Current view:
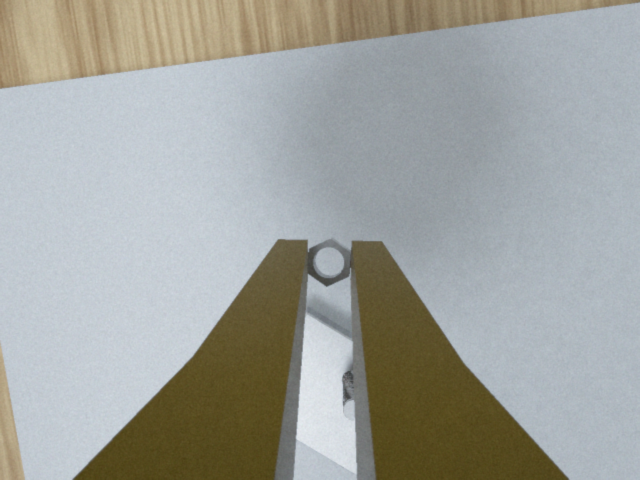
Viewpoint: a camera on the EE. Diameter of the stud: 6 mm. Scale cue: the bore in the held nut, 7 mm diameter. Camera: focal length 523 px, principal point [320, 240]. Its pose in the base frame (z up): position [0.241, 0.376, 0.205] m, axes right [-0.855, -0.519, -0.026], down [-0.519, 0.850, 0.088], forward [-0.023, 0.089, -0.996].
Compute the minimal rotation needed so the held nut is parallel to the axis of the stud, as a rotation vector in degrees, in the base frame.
[1, -4, 0]
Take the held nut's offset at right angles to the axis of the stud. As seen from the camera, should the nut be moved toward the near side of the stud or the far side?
far
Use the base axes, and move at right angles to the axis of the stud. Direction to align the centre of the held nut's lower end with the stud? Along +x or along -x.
-x
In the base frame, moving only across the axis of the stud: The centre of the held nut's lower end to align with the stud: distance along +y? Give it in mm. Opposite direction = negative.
30.8
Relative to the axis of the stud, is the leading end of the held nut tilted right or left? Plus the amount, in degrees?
right, 4°
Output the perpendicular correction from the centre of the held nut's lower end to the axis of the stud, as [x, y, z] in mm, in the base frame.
[-25.9, 30.8, 0.0]
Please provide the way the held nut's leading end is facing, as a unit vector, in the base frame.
[-0.08, -0.01, -1.00]
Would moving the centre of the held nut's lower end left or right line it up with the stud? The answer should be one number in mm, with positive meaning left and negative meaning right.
-3.6
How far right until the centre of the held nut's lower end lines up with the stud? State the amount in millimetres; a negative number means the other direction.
3.6
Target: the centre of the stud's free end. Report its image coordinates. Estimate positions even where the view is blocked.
[354, 410]
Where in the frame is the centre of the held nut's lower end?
[330, 260]
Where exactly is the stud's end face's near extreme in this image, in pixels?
[353, 399]
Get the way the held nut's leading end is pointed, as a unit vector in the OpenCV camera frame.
[0.10, -0.06, 0.99]
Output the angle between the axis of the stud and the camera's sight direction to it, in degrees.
23°
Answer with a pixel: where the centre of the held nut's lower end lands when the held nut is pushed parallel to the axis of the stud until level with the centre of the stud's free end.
[330, 256]
